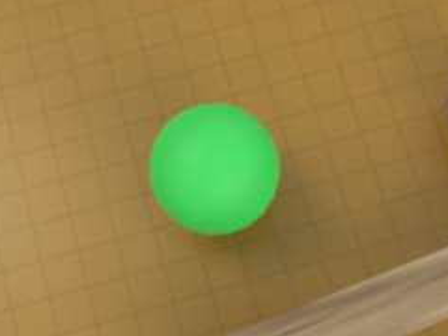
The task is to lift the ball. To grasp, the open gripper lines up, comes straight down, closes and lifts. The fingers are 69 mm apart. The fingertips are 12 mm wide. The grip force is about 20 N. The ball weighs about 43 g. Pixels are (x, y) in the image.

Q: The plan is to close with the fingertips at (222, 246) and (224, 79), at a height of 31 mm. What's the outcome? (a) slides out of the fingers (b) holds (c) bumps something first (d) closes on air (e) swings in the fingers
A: b
